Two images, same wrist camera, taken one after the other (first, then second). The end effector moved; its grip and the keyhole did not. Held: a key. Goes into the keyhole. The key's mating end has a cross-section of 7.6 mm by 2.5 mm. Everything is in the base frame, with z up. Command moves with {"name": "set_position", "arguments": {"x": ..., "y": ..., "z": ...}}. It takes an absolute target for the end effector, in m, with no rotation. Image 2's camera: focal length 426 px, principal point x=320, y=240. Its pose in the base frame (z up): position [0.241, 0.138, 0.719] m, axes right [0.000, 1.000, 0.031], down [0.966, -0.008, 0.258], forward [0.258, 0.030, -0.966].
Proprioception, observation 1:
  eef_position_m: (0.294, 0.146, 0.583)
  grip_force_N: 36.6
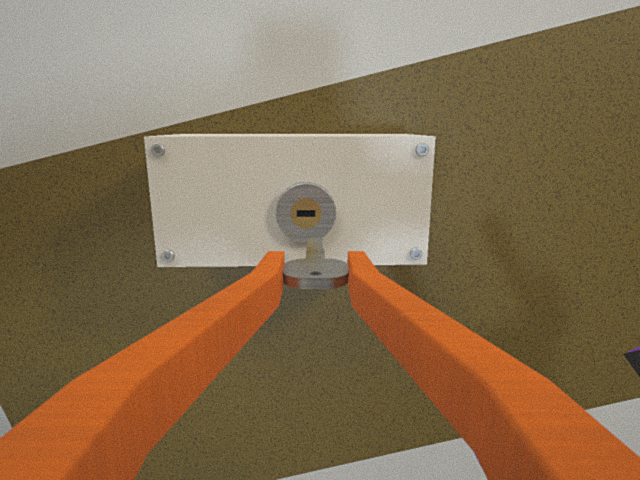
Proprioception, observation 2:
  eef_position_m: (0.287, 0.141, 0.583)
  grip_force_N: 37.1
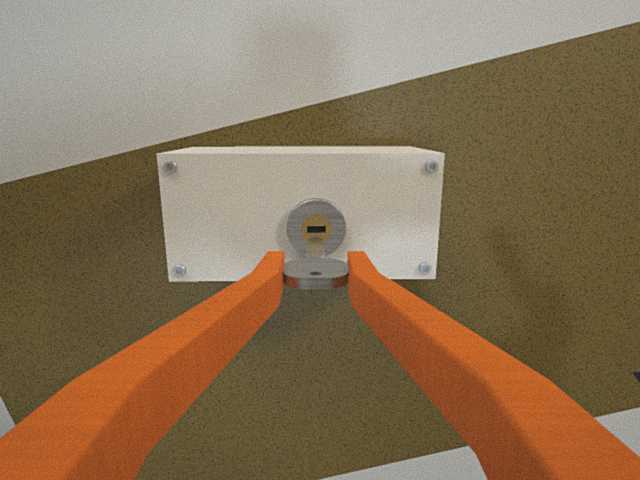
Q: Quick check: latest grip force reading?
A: 37.1 N
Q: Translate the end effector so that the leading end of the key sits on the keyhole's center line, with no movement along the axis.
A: {"name": "set_position", "arguments": {"x": 0.284, "y": 0.141, "z": 0.583}}
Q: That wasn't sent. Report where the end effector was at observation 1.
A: (0.294, 0.146, 0.583)
